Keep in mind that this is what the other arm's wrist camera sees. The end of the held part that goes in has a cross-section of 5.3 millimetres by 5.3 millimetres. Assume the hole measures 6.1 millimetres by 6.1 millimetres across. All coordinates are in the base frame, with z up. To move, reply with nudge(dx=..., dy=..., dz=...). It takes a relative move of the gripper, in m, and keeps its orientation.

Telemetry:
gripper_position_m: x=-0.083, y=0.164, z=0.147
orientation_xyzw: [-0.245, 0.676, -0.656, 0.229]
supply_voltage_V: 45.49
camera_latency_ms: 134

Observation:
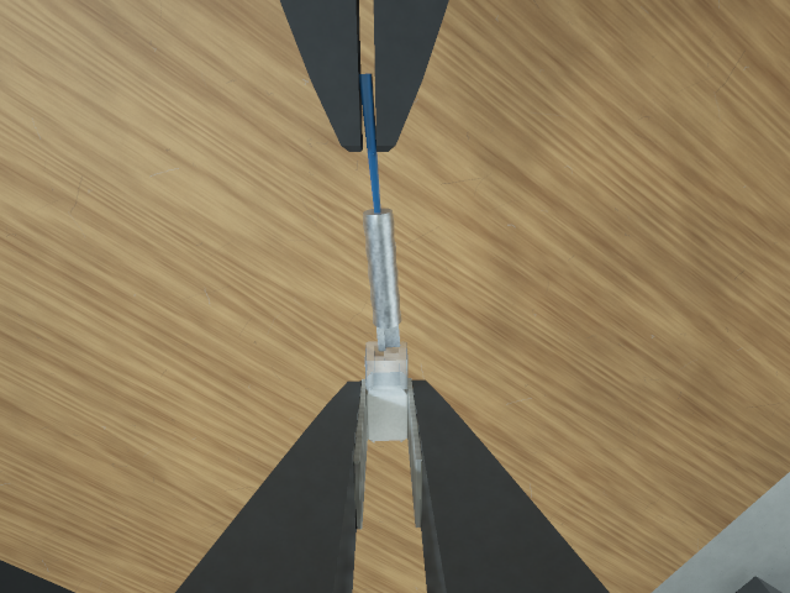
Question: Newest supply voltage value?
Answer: 45.49 V
